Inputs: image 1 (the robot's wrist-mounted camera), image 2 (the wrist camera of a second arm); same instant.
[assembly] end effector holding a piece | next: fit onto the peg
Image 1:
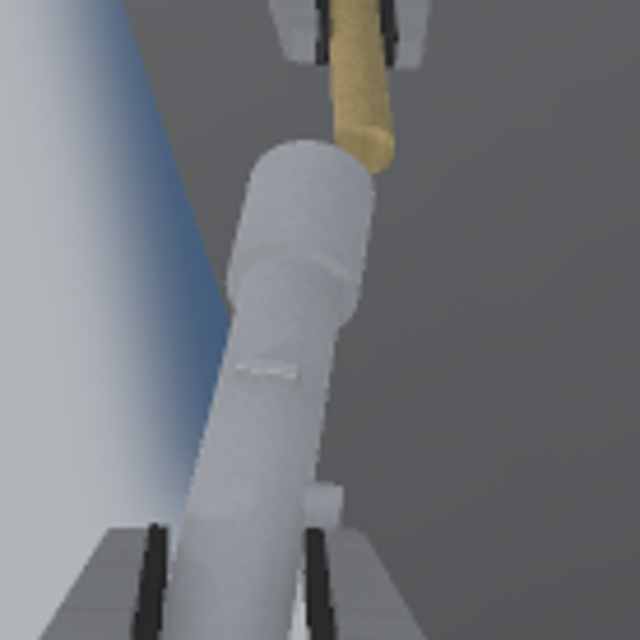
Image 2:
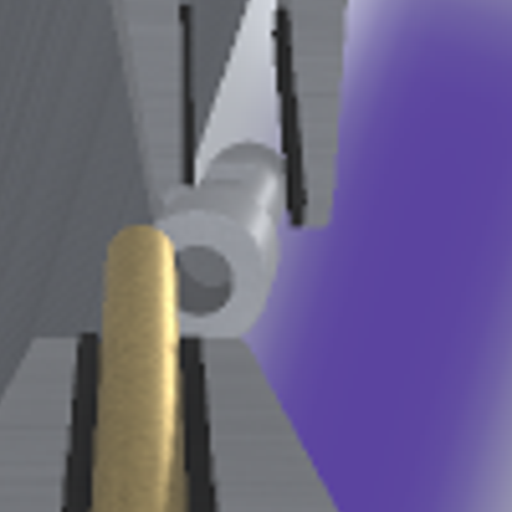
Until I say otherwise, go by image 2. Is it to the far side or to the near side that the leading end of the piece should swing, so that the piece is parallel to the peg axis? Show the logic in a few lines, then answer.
Leading end at x=198, y=281
50 mm back along its center line: x=242, y=195
If it were straight, that would be at x=185, y=129
The difference has a component of 64.8 px to the far side
At about 7.79 px/mm, that's 64.8 / 7.79 = 8.3 mm
Its rear end leans asin(8.3 / 50) = 10° that way, so its leading end points to the near side
Final answer: far side
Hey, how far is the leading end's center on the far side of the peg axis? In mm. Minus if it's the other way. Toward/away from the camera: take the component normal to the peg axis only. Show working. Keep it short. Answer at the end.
Image 2: leading end at x=198, y=281, peg at x=140, y=257
Image 1: leading end at x=312, y=187, peg at x=365, y=150
Let g be the gap along the axis, d the offset away from image 2's camera, and s the offset to the right in image 2
s ≈ 5.2 mm
In image 2 it looks -2.2 mm out along the axis: 0.35 g - 0.93 d + 0.05 s = -2.2
In image 1 it looks 3.2 mm out along the axis: 0.53 g + 0.82 d - 0.19 s = 3.2
Solving: g = 2.4 mm, d = 3.6 mm
Final answer: +3.6
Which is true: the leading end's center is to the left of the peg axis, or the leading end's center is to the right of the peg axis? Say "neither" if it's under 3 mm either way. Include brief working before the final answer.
Leading end at x=198, y=281, peg at x=140, y=257
Gap along the axis ≈ 2.5 mm
Pushed straight on, it lands at x=199, y=291
Its miss has a component of 57.0 px right
Scale that way ≈ 11.0 px/mm
Offset = 57.0 / 11.0 = 5.2 mm
Final answer: right
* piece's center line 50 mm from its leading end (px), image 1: x=231, y=594
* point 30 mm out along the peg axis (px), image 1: x=381, y=331
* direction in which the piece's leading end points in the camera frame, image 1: [0.17, -0.73, 0.66]
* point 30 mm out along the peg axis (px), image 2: x=141, y=158
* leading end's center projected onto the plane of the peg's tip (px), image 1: x=312, y=174
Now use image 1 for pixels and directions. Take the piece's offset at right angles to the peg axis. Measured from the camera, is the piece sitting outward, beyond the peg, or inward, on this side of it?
Outward
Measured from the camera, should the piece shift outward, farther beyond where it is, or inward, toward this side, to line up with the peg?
Inward
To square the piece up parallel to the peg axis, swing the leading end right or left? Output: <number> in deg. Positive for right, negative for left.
-9
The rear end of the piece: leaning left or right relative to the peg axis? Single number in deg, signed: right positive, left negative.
-9
